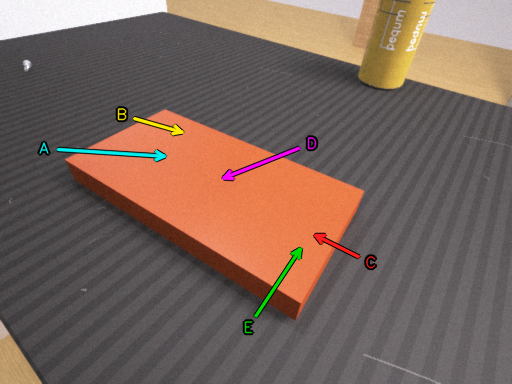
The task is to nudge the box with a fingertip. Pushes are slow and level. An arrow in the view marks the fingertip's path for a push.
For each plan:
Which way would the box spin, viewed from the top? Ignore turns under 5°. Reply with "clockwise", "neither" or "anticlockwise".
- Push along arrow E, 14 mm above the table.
anticlockwise
